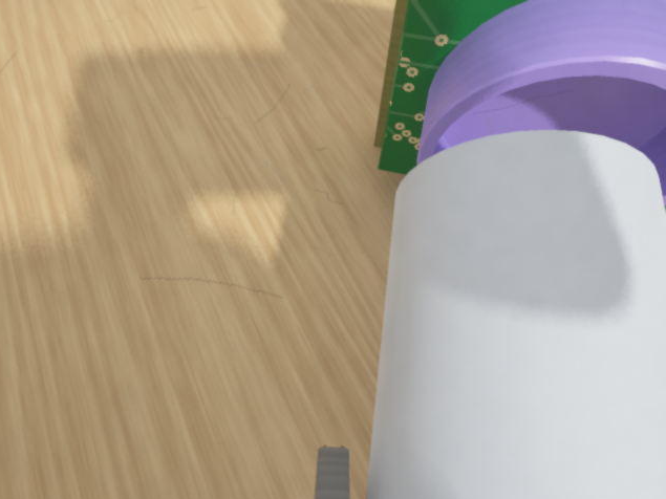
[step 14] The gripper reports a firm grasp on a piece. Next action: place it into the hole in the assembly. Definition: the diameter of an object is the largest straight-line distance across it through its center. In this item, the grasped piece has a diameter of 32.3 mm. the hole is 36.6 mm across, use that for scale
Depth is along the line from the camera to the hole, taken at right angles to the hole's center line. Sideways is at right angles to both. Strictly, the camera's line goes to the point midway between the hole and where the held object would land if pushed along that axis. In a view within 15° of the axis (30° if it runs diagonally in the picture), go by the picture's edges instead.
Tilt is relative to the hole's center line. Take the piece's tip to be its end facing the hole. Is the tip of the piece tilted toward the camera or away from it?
toward
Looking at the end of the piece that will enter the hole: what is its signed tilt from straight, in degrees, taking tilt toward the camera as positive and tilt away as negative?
4.5°
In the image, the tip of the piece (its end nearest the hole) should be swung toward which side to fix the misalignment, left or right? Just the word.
right
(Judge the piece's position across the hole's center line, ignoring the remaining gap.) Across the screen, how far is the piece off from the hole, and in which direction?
5 mm to the left
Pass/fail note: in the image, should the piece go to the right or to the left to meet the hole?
To the right
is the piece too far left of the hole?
yes
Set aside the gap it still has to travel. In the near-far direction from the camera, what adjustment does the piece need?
Move it farther from the camera.
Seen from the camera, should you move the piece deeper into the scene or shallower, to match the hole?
Deeper
